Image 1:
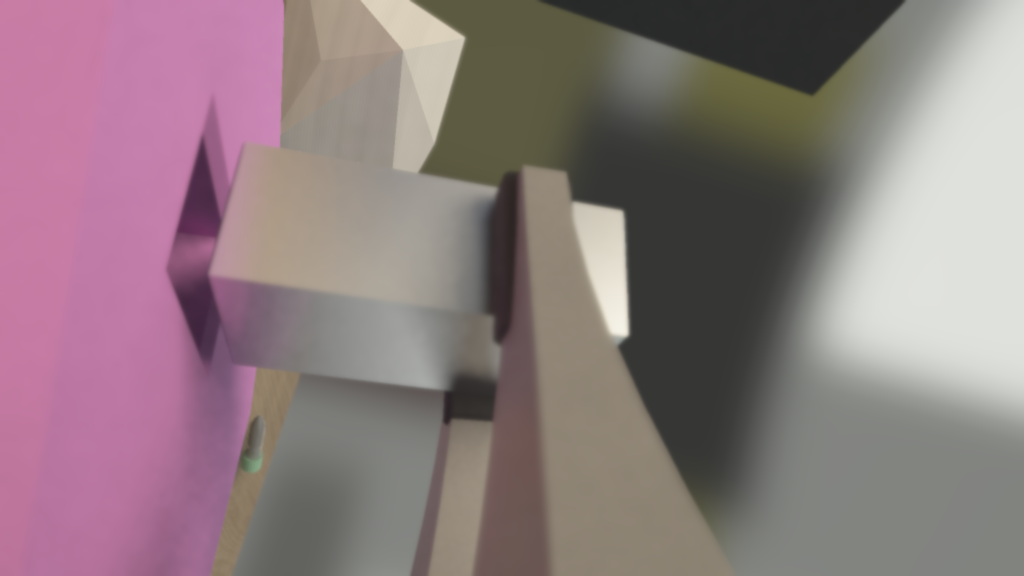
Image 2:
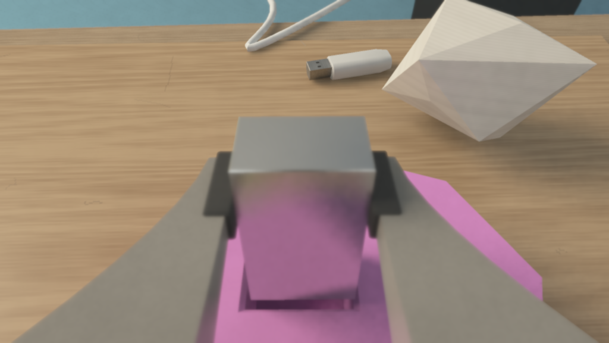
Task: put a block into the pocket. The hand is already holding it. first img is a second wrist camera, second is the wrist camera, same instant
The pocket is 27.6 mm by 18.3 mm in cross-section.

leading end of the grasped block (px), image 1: (236, 262)
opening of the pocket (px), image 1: (210, 249)
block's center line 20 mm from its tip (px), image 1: (406, 288)
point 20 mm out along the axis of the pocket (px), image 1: (384, 271)
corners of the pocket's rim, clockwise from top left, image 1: (211, 110), (236, 240), (209, 363), (171, 263)
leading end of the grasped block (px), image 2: (302, 271)
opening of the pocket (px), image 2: (299, 275)
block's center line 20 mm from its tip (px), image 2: (302, 222)
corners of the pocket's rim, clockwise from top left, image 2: (250, 248), (348, 247), (354, 306), (244, 307)
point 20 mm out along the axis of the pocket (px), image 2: (298, 226)
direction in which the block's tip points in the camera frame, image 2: [0.00, 0.73, 0.69]
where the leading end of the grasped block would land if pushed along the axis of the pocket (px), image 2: (302, 278)
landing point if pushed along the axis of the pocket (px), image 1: (209, 259)
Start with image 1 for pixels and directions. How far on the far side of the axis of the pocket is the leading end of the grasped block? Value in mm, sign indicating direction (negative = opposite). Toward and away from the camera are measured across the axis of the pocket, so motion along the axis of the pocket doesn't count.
0.4
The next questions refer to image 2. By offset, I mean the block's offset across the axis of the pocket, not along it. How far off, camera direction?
0.8 mm too close to the camera.
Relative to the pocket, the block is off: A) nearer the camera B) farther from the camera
A
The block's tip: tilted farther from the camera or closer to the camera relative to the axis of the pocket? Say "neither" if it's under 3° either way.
neither
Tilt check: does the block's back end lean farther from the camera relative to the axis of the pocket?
no
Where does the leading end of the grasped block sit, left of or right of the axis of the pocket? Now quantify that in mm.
0.9 mm right
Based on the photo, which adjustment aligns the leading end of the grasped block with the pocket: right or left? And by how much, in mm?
0.9 mm left
